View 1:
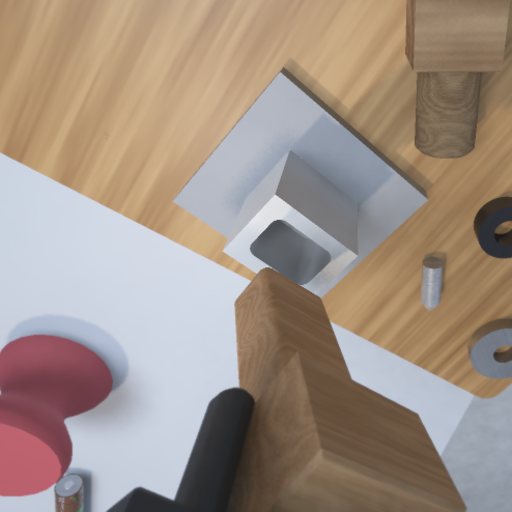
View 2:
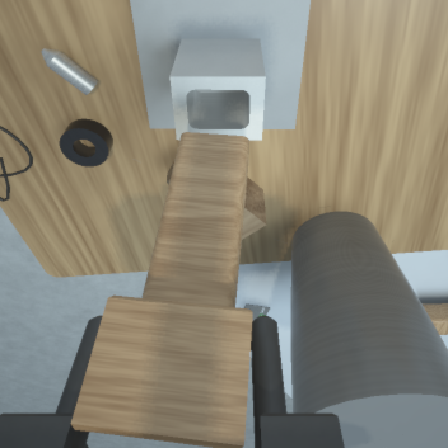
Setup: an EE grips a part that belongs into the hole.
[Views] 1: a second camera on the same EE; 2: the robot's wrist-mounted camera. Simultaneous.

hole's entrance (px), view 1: (290, 253)
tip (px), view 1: (279, 303)
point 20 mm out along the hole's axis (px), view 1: (284, 282)
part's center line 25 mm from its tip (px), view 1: (288, 342)
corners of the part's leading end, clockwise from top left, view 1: (264, 264), (325, 300), (293, 339), (230, 306)
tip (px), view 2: (215, 148)
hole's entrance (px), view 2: (218, 110)
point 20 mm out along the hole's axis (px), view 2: (217, 133)
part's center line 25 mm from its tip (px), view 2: (207, 201)
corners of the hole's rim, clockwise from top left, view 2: (185, 89), (250, 89), (249, 129), (188, 129)
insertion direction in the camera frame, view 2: [0.00, -0.59, 0.81]
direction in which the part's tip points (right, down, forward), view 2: [0.10, -0.79, 0.61]
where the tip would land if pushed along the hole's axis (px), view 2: (218, 109)
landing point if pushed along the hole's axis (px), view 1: (290, 254)

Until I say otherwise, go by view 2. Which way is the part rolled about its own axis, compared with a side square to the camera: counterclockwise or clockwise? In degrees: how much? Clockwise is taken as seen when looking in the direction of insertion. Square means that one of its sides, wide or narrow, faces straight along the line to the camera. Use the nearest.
9° counterclockwise

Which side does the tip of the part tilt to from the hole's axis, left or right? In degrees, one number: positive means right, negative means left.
4

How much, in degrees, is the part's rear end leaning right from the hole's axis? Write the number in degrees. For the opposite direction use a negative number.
-4

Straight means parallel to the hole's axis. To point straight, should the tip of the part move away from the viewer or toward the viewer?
away

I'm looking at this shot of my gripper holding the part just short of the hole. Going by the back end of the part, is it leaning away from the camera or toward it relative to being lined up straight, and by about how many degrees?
Away from the camera, 16°
